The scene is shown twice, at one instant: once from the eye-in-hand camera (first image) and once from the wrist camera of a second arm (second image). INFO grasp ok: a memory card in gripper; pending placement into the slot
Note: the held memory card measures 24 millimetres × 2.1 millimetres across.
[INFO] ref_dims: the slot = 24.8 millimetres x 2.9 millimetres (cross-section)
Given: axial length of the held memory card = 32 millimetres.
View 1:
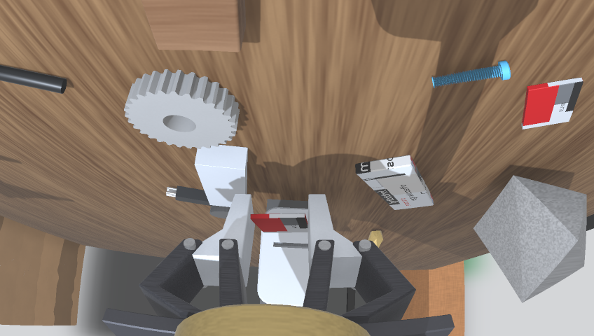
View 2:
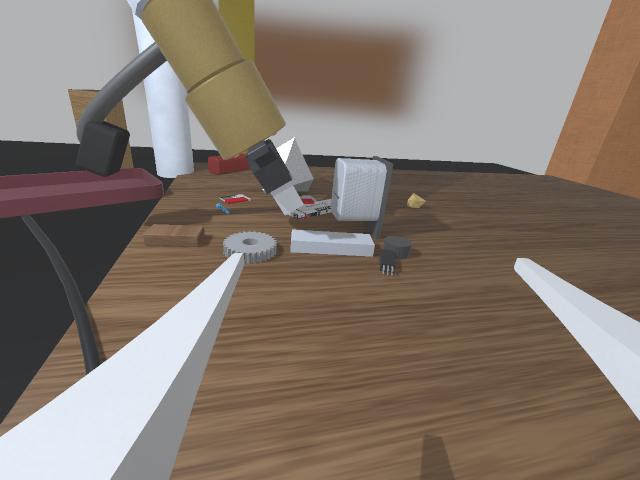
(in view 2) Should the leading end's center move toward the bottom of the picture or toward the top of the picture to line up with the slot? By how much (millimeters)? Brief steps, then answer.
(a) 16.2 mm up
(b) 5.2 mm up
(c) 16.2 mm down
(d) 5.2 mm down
Leading end at (314, 199), slot at (336, 195)
Gap along the axis ≈ 23.3 mm
Pushed straight in, it lands at (336, 200)
Its miss has a component of 5.1 px toward the bottom of the picture
Scale that way ≈ 0.98 px/mm
Offset = 5.1 / 0.98 = 5.2 mm
Answer: b
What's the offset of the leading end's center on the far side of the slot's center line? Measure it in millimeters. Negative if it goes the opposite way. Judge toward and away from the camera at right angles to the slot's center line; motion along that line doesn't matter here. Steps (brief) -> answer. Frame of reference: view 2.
Leading end at (314, 199), slot at (336, 195)
Gap along the axis ≈ 23.3 mm
Pushed straight in, it lands at (336, 200)
Its miss has a component of 0.7 px to the near side
Scale that way ≈ 0.26 px/mm
Offset = 0.7 / 0.26 = 2.7 mm
Answer: -2.7
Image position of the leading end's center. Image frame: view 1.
(286, 230)
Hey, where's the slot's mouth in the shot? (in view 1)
(294, 245)
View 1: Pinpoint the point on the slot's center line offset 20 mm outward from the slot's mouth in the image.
(293, 239)
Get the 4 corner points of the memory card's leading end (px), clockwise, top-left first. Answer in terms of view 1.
(264, 229), (309, 228), (309, 232), (263, 232)
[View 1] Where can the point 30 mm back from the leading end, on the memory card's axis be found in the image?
(277, 217)
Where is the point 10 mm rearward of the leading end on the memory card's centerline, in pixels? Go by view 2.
(304, 199)
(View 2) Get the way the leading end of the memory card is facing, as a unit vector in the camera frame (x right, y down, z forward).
[0.96, -0.05, 0.29]
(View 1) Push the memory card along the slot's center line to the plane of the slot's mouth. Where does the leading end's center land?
(287, 238)
